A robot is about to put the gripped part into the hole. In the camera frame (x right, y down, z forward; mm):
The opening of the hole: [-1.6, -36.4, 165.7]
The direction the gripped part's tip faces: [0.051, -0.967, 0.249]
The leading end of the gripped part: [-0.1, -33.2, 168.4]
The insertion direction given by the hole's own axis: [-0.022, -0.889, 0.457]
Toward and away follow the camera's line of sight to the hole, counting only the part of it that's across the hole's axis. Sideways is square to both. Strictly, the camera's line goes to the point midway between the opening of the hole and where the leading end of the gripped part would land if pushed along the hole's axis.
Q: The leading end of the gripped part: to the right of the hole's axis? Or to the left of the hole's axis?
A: Right

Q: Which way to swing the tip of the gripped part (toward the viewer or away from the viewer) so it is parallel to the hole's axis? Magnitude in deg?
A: Away, 13°

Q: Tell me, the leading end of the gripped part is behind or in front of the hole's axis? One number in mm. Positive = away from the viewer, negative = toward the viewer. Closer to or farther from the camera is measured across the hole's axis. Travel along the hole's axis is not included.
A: 3.9

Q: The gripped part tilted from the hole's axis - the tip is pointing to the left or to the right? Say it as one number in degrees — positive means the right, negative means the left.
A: 4
